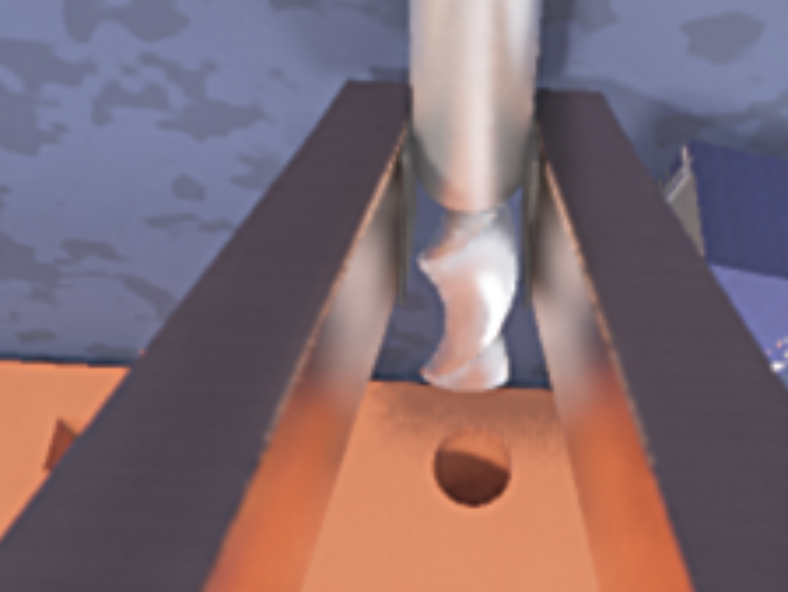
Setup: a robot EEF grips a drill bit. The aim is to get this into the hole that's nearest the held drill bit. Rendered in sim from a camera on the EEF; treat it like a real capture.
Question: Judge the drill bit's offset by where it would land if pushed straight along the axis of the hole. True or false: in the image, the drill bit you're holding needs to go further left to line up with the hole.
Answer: False

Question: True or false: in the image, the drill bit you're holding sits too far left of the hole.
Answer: True

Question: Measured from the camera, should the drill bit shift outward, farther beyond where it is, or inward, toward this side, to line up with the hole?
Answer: Inward
